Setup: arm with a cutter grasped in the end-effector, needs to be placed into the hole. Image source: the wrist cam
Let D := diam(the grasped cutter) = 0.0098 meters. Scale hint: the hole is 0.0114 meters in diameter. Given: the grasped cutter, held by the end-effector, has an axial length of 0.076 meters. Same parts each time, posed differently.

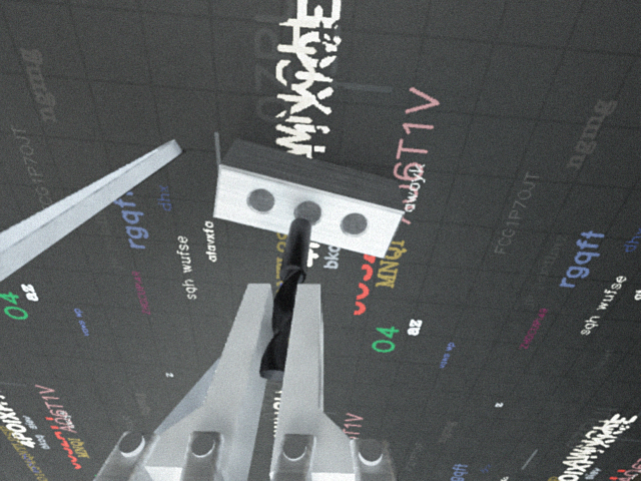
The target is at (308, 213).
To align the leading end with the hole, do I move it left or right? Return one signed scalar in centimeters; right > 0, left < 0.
+0.23

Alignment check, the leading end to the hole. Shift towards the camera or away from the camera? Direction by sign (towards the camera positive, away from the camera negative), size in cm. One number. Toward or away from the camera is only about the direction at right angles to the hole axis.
+0.38

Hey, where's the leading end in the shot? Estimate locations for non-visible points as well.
(301, 226)

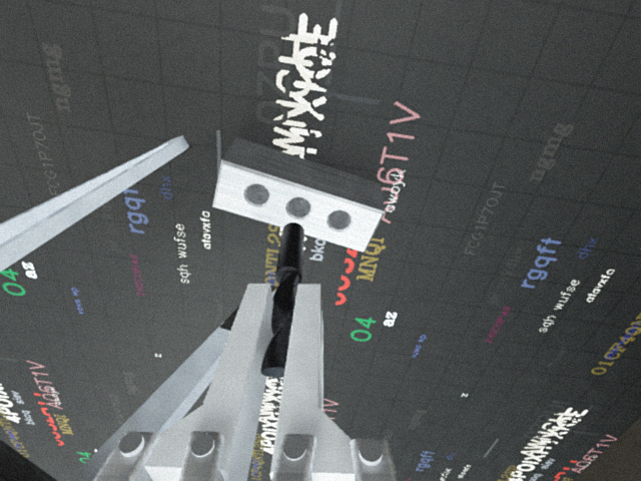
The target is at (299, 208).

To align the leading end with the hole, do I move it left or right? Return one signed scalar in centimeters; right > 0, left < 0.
+0.05

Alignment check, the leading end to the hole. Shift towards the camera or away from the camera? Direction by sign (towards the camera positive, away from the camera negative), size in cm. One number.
-0.25

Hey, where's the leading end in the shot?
(293, 230)

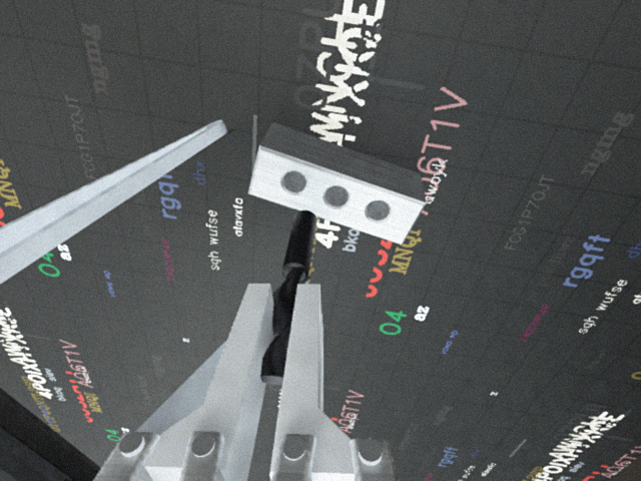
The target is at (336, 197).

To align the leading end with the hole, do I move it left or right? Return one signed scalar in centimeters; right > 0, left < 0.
+1.16

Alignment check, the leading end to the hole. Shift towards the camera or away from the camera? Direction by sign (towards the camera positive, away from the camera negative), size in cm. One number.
-0.07

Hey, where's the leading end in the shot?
(306, 217)

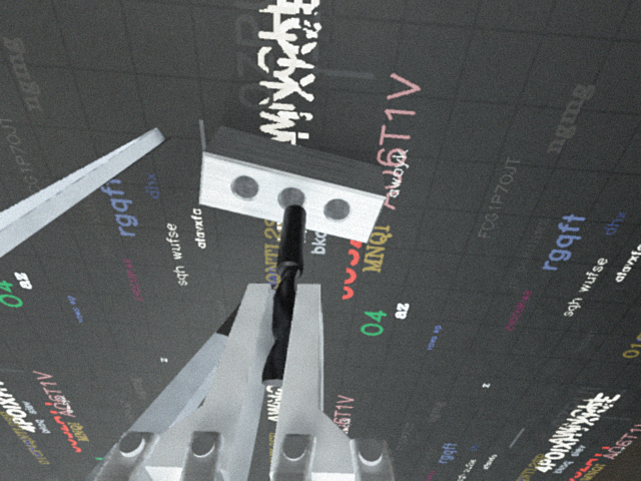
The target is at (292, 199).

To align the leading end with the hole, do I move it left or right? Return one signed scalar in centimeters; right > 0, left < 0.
-0.23

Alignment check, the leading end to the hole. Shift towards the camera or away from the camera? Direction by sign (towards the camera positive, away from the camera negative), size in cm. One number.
-0.15

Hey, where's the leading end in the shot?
(295, 212)

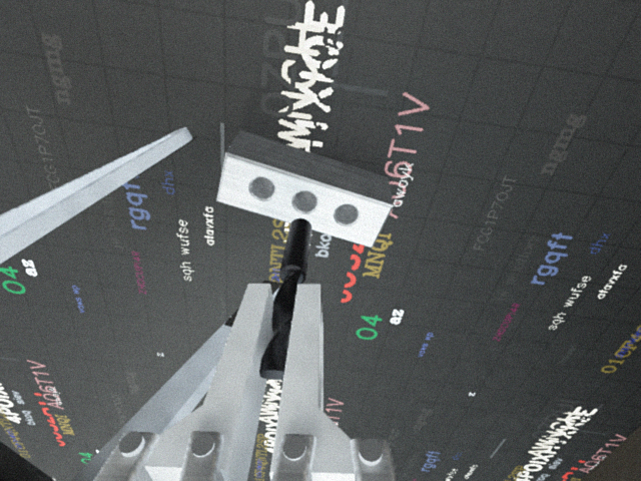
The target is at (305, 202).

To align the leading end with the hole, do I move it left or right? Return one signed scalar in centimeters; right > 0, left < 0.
0.00

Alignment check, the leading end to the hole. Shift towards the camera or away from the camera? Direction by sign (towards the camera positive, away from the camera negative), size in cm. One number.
0.00

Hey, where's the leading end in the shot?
(301, 226)

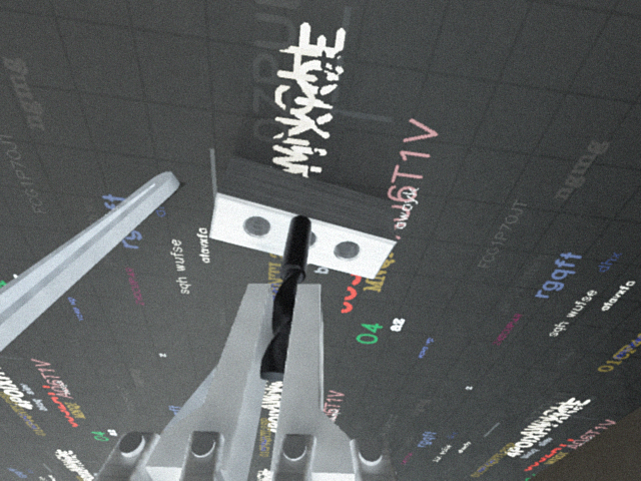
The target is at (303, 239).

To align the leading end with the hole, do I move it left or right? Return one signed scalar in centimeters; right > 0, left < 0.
+0.19

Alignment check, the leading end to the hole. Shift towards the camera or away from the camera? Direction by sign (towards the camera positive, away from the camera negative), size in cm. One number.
-1.02

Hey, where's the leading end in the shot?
(301, 223)

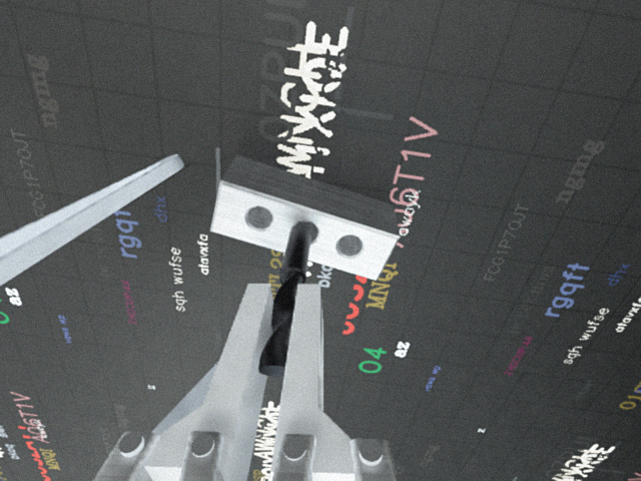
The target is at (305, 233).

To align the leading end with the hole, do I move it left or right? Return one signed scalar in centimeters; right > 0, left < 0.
+0.20

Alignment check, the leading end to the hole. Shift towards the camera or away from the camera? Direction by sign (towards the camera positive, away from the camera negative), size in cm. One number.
-0.11

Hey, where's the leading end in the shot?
(300, 233)

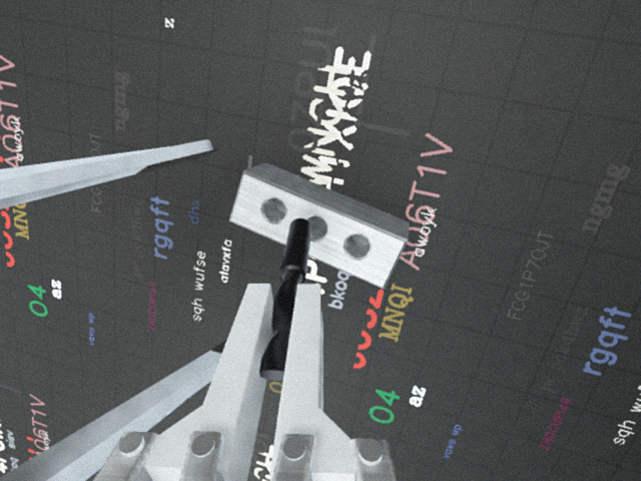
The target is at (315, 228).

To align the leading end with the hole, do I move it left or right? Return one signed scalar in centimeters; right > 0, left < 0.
+0.34

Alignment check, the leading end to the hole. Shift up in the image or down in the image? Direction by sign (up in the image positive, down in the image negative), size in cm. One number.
-0.38

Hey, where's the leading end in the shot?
(301, 226)
